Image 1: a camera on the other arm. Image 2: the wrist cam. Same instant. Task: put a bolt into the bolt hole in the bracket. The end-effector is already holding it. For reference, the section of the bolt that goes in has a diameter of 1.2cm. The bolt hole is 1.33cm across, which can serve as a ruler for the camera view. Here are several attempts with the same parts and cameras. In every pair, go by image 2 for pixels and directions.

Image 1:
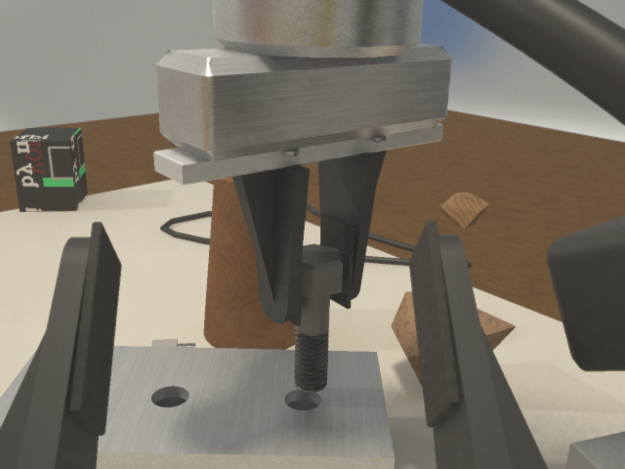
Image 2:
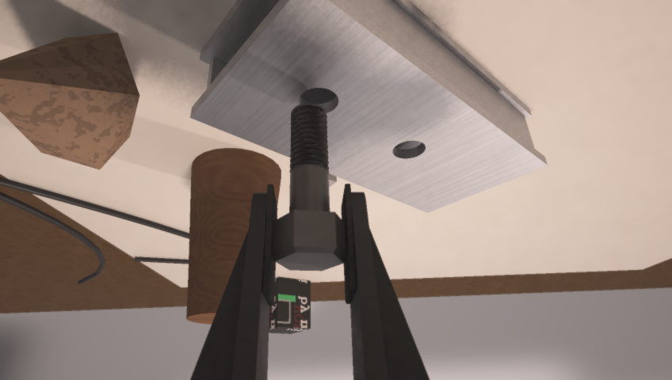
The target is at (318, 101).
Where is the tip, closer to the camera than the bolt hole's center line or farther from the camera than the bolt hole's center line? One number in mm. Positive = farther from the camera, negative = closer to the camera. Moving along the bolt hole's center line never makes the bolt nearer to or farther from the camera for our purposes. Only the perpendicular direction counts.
-0.1

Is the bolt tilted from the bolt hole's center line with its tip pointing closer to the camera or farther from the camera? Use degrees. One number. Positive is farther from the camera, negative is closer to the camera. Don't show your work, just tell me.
0

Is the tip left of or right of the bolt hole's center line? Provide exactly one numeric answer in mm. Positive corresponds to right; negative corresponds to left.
-3.3

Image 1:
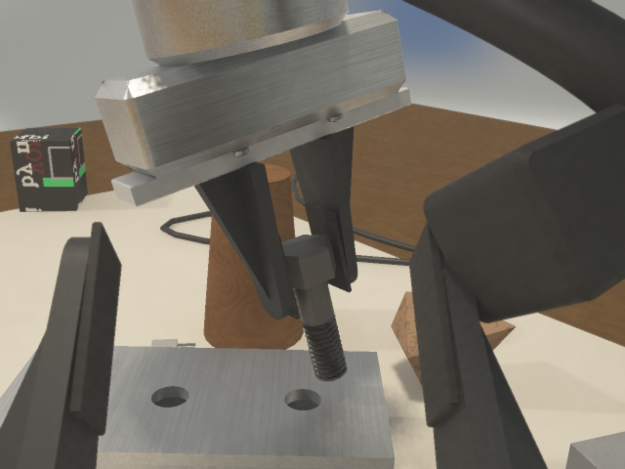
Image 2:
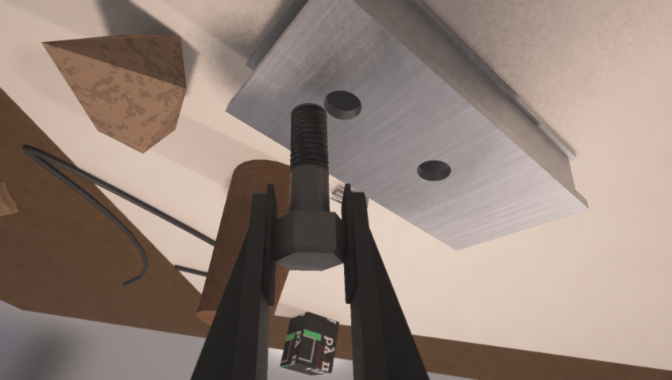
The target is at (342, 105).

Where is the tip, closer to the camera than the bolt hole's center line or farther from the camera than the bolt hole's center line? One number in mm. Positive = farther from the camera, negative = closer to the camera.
-1.6

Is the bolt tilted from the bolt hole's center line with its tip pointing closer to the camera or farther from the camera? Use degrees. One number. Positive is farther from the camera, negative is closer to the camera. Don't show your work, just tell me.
-6

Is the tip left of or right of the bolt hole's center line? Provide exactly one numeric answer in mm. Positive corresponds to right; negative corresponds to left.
-10.3

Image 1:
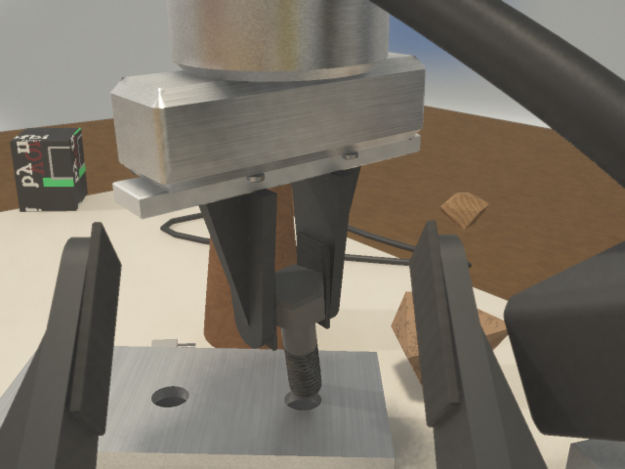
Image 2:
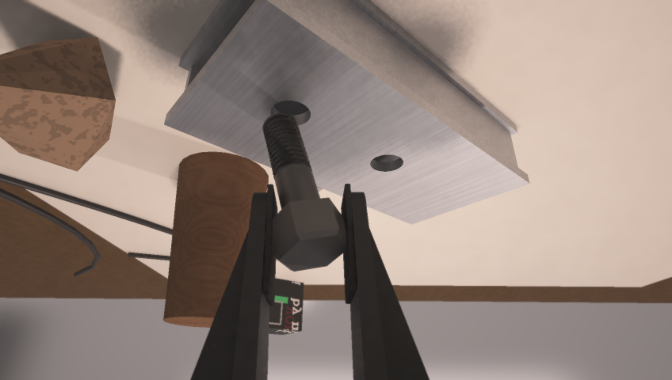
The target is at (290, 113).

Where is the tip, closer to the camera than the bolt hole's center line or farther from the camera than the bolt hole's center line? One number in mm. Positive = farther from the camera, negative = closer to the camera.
3.6

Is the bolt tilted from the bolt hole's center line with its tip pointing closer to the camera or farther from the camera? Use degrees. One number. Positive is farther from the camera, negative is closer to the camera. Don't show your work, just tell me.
12

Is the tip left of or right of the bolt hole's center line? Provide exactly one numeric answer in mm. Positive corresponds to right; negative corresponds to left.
-3.2

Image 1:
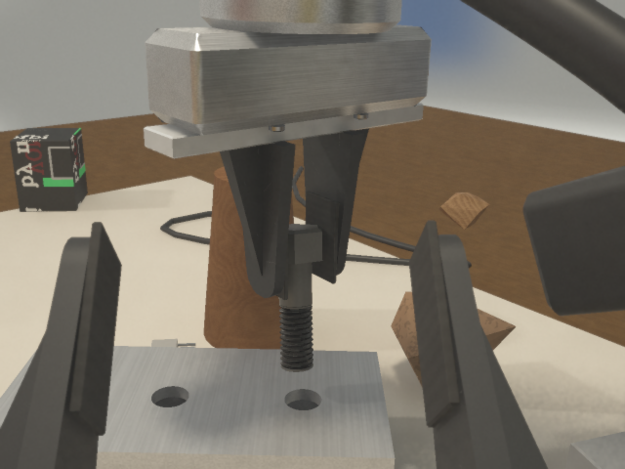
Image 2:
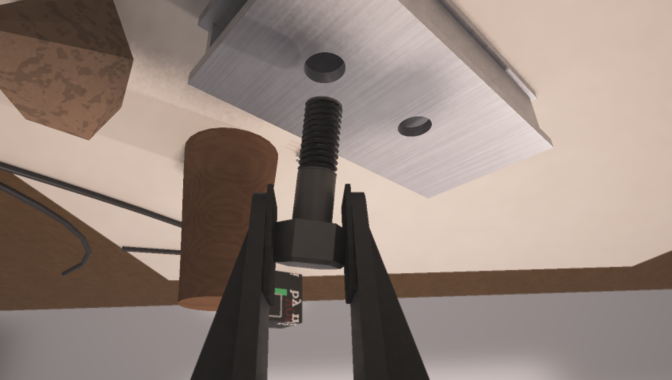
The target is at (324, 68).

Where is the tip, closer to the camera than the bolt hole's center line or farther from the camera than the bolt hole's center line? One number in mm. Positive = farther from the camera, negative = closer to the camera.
4.0

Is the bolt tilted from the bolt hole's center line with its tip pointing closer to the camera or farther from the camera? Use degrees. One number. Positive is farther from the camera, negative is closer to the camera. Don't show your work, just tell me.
-11

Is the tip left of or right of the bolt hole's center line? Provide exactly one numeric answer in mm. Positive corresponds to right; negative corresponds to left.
-0.5

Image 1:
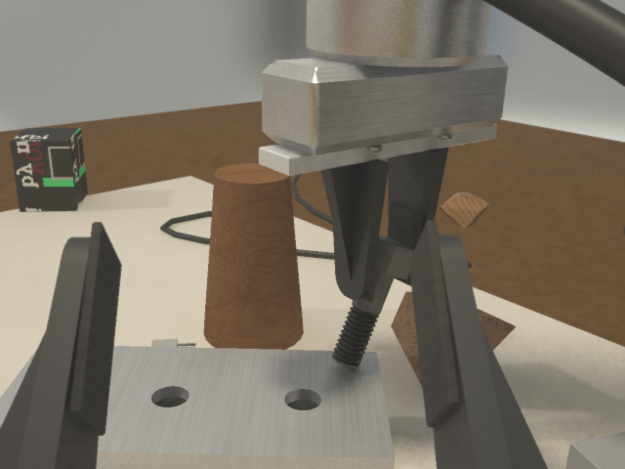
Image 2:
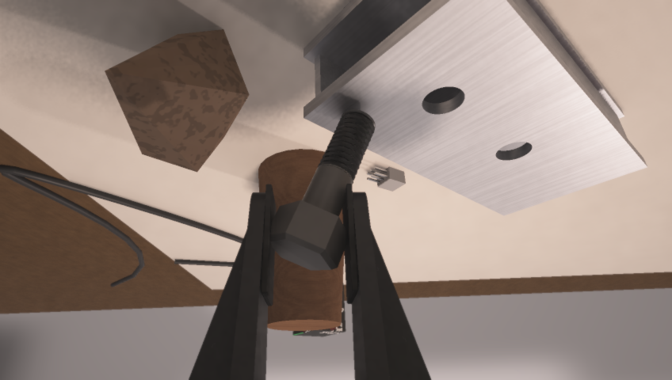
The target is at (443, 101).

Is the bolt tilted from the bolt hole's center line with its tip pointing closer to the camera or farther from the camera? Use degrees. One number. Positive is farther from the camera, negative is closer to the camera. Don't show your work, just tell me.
9

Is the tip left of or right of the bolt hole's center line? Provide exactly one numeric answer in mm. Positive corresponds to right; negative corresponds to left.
-27.4
